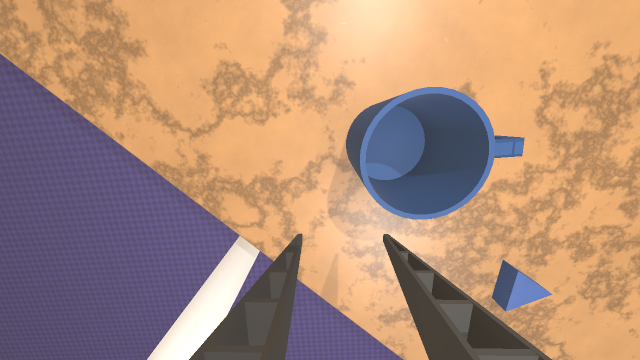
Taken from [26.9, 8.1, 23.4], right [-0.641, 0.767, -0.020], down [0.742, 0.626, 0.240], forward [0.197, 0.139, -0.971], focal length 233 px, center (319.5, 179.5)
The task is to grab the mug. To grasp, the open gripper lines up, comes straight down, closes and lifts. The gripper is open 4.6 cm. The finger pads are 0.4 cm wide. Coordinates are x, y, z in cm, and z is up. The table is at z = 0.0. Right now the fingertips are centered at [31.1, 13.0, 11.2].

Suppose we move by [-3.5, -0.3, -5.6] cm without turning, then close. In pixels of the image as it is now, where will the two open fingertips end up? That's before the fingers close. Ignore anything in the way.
[334, 169] and [393, 169]

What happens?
It's held firmly, and lifts cleanly.

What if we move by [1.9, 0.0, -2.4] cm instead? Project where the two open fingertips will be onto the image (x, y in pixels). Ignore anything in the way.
[288, 239] and [355, 239]

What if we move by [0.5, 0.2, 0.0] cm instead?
[300, 244] and [380, 244]

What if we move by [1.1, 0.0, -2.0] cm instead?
[295, 233] and [364, 234]

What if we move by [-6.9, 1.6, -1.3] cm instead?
[401, 160] and [482, 160]

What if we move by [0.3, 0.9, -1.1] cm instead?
[312, 240] and [385, 241]

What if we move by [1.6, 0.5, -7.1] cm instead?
[303, 215] and [355, 215]

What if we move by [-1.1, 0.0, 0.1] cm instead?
[315, 224] and [397, 224]

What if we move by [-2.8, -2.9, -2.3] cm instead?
[297, 161] and [371, 160]
